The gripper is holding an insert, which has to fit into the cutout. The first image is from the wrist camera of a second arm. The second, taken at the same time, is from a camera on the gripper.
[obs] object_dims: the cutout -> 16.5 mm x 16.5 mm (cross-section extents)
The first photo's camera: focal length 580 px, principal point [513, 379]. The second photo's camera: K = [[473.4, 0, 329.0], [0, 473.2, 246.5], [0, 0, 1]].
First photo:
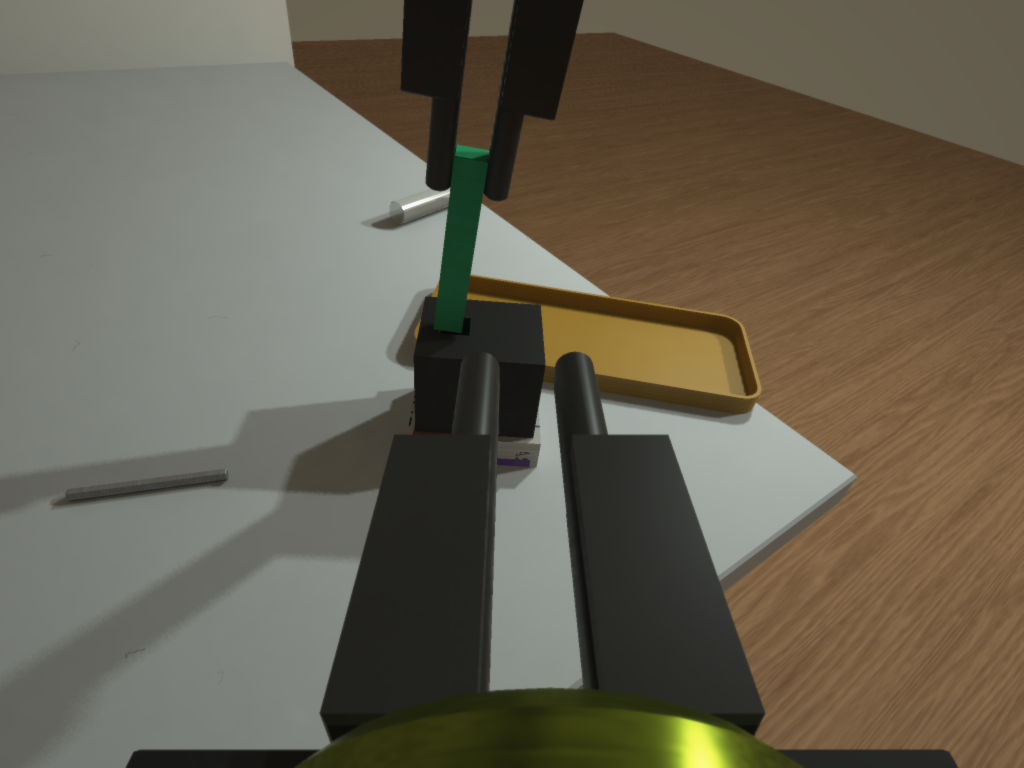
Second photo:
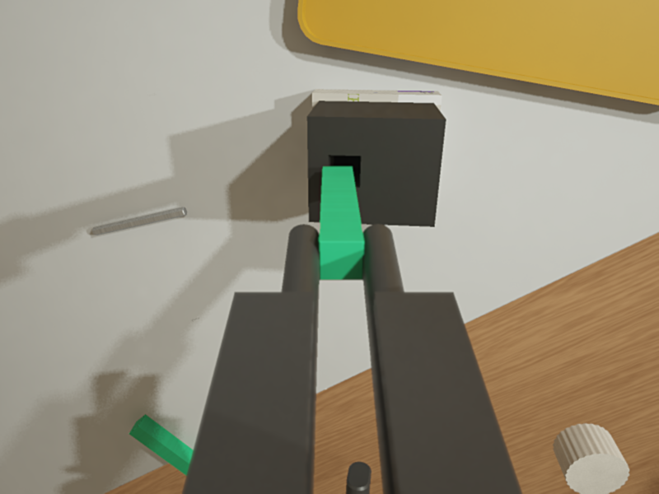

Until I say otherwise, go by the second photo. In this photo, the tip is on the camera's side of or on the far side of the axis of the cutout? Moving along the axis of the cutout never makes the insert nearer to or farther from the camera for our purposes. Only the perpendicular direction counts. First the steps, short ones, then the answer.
The second photo: tip at [337, 180], cutout at [344, 171]
The first photo: tip at [448, 323], cutout at [454, 325]
Let g be the gap along the axis, d the offset away from the second photo's camera, and s the offset to the right in the second photo
s ≈ -2.4 mm
In the second photo it looks 5.2 mm out along the axis: 0.28 g + 0.96 d + 0.02 s = 5.2
In the first photo it looks 1.0 mm out along the axis: 0.82 g - 0.56 d - 0.15 s = 1.0
Solving: g = 3.8 mm, d = 4.4 mm
Answer: Far side
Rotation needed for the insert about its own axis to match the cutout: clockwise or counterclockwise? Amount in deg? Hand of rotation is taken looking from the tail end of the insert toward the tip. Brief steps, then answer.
Across its tip, its midline runs from [322, 180] to [351, 180]
Matched to the cutout, that would run from [322, 180] to [351, 180]
So it's rolled about 0°
Answer: 0°
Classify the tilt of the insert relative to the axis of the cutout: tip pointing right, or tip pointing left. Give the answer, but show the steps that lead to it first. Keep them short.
Tip at [337, 180]
50 mm back along its center line: [339, 217]
If it were straight, that would be at [328, 217]
The difference has a component of 10.7 px right
At about 2.46 px/mm, that's 10.7 / 2.46 = 4.3 mm
Its tail end leans asin(4.3 / 50) = 5° that way, so its tip points left
Answer: Left
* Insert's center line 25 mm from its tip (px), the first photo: [454, 282]
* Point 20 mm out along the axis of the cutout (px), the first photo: [455, 294]
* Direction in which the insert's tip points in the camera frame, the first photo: [-0.18, 0.75, 0.63]
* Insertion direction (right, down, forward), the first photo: [-0.09, 0.76, 0.64]
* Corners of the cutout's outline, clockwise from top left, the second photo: [328, 154], [361, 155], [360, 187], [328, 186]
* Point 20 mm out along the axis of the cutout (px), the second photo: [341, 183]
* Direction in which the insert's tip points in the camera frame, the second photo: [0.00, -0.42, 0.91]
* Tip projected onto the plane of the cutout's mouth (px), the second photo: [337, 178]
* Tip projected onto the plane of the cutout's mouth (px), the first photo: [448, 329]
